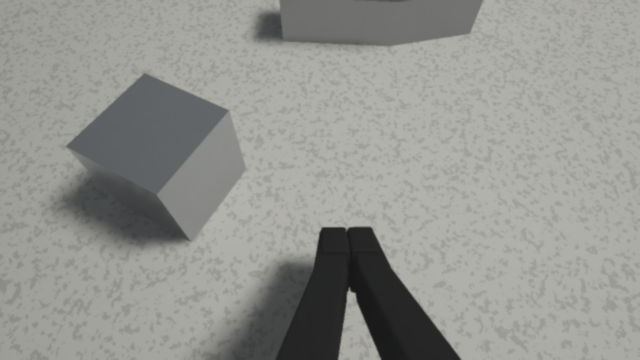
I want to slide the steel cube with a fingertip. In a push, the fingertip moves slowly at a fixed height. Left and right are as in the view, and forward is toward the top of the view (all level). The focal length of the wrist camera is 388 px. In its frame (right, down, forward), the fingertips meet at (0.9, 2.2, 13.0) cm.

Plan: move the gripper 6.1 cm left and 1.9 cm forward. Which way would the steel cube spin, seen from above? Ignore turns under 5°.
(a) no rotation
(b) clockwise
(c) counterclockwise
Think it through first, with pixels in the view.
The push goes from (346, 246) to (173, 196).
In the view, it goes mostly left.
The center of mass is at (168, 159).
The push's line passes below the center of mass.
Pushing left, below the center of mass, turns it clockwise.
Answer: b

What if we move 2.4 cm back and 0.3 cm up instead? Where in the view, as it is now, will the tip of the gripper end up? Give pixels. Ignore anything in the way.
(349, 320)

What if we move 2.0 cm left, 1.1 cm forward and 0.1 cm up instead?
(288, 216)
